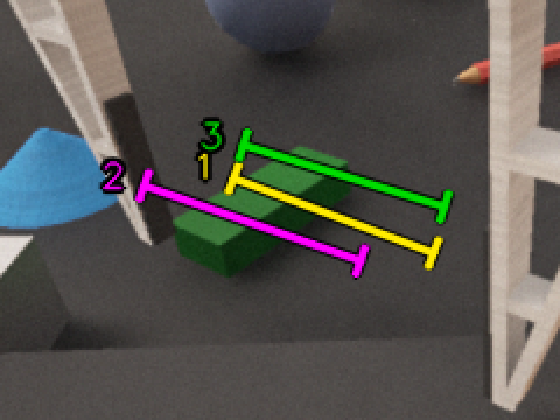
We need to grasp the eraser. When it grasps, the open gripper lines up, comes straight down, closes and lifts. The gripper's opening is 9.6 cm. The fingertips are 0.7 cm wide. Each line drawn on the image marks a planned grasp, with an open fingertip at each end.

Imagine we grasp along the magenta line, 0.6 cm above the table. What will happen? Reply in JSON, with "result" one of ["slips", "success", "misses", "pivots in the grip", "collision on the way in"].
{"result": "success"}
